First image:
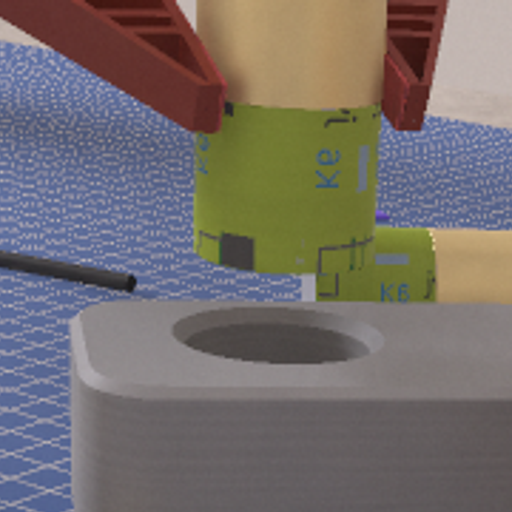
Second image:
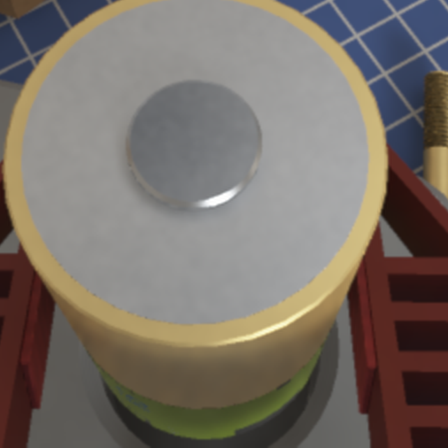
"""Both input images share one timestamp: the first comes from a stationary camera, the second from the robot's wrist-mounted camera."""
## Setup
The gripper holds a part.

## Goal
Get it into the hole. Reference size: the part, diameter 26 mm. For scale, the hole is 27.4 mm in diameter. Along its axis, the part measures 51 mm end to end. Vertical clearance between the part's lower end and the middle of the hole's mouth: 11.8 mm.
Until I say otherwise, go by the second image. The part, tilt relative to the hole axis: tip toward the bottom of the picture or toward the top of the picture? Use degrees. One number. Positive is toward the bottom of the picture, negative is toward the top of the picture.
0
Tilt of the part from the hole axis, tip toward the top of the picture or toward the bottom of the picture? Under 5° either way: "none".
none
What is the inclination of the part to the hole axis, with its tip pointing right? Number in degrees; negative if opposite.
0
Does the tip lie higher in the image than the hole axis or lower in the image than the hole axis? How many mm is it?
0.5 mm higher
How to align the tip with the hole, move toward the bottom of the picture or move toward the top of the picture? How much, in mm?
0.5 mm down
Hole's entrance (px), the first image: [278, 334]
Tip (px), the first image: [283, 255]
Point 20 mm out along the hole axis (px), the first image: [283, 197]
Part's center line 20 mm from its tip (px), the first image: [288, 112]
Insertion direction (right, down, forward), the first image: [-0.07, 0.90, 0.43]
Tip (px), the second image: [205, 313]
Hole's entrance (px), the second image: [208, 340]
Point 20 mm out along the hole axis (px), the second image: [206, 301]
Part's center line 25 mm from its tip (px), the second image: [201, 250]
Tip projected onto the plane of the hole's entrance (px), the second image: [207, 335]
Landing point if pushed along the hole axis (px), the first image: [280, 335]
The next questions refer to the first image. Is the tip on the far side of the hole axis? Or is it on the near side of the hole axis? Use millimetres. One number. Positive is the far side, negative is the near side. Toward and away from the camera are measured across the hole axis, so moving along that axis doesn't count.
-0.5
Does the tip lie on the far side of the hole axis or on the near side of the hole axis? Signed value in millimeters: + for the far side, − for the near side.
-0.5
